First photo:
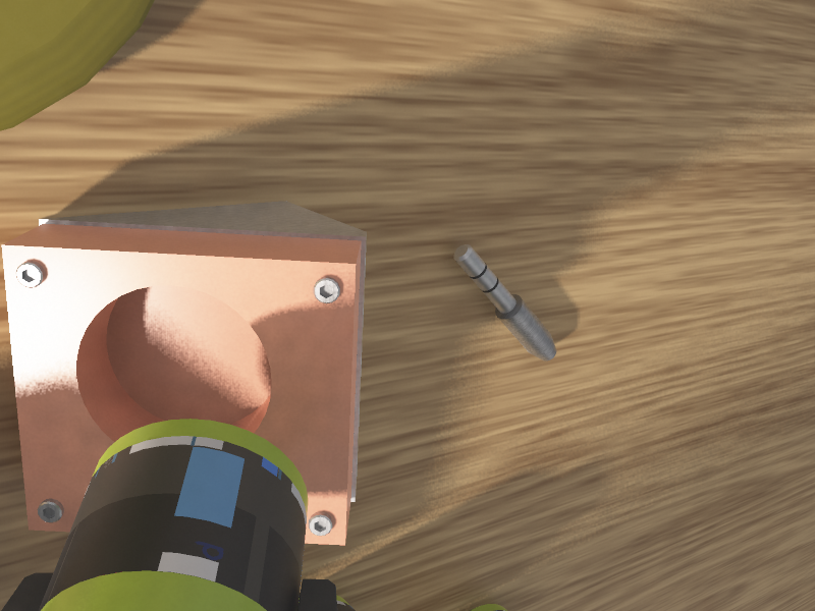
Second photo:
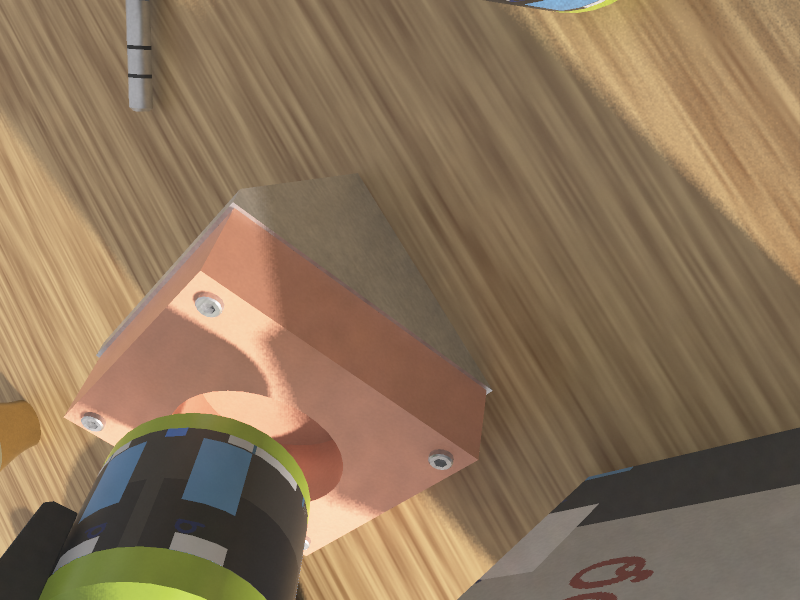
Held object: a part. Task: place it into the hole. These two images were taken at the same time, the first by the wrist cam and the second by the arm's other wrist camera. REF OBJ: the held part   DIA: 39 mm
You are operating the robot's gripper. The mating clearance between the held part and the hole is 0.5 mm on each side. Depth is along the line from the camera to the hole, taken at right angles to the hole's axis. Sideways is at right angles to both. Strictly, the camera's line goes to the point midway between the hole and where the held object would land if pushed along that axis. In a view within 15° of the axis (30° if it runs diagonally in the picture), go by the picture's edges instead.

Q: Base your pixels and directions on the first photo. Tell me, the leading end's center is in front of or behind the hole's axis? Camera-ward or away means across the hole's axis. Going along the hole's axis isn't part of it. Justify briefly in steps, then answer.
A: The first photo: leading end at (203, 491), hole at (174, 378)
The second photo: leading end at (209, 489), hole at (255, 451)
Let g be the gap along the axis, d the offset away from the first photo's camera, and s the offset to the right in the first photo
s ≈ 15.5 mm
In the first photo it looks 14.4 mm out along the axis: 0.46 g + 0.88 d - 0.08 s = 14.4
In the second photo it looks 9.5 mm out along the axis: 0.83 g - 0.38 d - 0.42 s = 9.5
Solving: g = 22.1 mm, d = 6.2 mm
=> Behind
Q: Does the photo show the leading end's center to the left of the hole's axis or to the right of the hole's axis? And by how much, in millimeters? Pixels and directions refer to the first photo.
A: 15.5 mm right
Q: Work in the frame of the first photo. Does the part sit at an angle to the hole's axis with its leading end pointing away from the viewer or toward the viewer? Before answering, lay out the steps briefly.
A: If it were straight, the part would be seen about 33° from end-on
It's seen about 47° from end-on
Its rear end leans 47 - 33 = 14° away from the viewer, so its leading end points toward the viewer
=> Toward
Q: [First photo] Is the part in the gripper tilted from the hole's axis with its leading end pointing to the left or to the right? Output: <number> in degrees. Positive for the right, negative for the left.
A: -9
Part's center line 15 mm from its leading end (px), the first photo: (187, 556)
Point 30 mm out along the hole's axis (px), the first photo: (127, 446)
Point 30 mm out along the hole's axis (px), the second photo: (210, 573)
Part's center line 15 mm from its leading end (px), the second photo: (189, 548)
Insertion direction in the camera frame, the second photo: [0.17, -0.66, 0.73]
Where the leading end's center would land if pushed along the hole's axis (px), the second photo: (244, 402)
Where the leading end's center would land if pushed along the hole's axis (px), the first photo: (228, 437)
